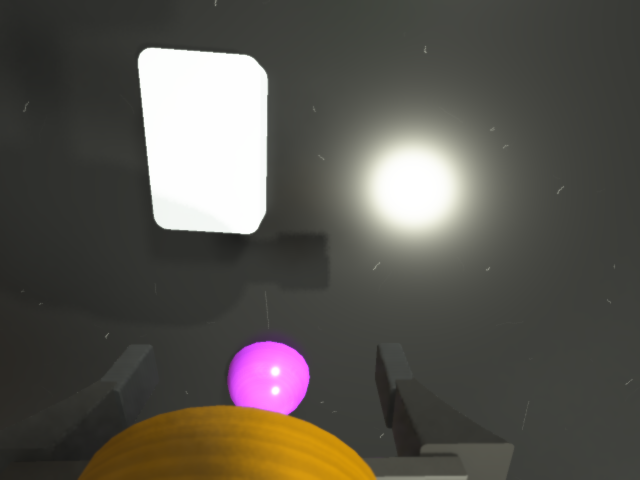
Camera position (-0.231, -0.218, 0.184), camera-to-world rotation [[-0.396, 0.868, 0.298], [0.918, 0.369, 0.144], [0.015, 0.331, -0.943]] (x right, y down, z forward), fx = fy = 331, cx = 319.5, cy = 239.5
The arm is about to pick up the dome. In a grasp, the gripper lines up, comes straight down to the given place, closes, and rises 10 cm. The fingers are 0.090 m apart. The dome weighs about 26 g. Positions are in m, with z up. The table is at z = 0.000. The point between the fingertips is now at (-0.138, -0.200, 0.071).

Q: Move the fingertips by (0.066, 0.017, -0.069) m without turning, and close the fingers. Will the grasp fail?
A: No.

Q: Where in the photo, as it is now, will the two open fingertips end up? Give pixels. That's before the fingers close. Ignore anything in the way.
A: (203, 375) and (337, 374)

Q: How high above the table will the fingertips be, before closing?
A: 0.002 m

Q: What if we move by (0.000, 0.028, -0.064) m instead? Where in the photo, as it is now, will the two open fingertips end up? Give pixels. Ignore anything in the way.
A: (249, 305) and (398, 305)

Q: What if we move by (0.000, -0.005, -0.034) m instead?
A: (178, 314) and (355, 313)

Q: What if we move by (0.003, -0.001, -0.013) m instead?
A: (165, 348) and (364, 347)

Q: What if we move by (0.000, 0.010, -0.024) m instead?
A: (200, 336) and (386, 335)
